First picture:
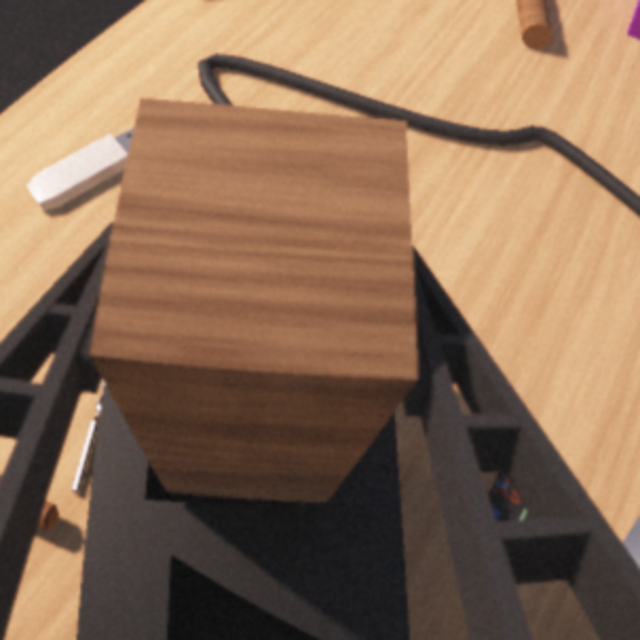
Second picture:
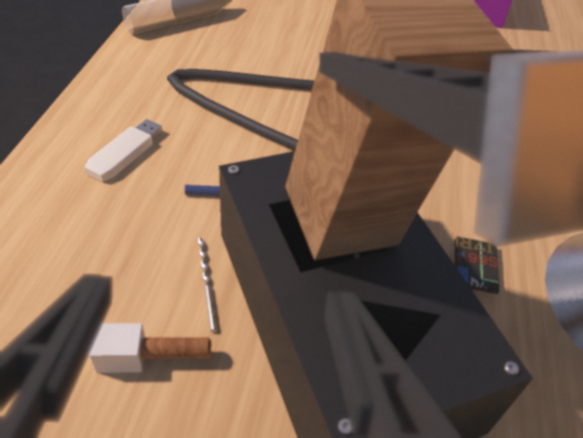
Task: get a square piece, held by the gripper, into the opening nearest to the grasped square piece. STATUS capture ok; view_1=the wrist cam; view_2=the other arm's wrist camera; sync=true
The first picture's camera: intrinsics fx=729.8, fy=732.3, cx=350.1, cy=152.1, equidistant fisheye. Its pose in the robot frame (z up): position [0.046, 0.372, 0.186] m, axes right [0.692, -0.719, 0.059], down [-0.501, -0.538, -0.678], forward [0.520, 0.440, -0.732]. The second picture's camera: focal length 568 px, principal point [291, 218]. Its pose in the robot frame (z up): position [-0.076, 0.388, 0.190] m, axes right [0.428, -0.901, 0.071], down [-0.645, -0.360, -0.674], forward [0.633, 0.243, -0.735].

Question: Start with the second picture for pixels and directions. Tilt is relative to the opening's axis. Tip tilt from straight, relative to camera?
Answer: 4° away from the camera.

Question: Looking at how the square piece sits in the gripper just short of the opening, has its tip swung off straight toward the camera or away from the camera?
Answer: Its tip has swung 4° away from the camera.

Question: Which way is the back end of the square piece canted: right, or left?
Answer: It's canted right.

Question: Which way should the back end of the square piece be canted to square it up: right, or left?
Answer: It should be canted left.

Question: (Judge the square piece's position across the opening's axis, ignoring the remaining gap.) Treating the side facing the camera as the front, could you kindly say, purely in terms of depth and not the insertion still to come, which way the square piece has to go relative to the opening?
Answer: Toward the front

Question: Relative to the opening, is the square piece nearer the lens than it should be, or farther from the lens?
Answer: Farther

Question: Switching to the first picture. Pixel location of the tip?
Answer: [250, 423]

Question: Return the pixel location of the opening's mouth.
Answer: [227, 430]

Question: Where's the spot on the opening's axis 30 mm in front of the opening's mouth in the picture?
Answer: [215, 380]

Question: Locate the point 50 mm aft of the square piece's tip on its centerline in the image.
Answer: [254, 354]

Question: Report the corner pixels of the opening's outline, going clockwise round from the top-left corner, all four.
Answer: [158, 359], [305, 362], [306, 505], [144, 500]

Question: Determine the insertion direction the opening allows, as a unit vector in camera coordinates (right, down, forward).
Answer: [-0.06, 0.68, 0.73]

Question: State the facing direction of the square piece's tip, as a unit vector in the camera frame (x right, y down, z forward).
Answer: [-0.14, 0.58, 0.80]

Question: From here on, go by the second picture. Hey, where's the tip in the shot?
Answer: [341, 215]

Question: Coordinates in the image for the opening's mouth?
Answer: [326, 226]

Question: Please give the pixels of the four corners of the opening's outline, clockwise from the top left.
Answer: [268, 204], [349, 186], [388, 250], [300, 272]

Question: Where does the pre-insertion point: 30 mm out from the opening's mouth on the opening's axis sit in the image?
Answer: [335, 174]

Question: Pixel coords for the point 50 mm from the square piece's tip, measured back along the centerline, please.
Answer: [377, 128]

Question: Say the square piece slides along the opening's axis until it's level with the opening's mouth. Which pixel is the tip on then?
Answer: [339, 223]

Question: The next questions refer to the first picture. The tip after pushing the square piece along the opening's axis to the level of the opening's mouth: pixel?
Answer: [251, 430]
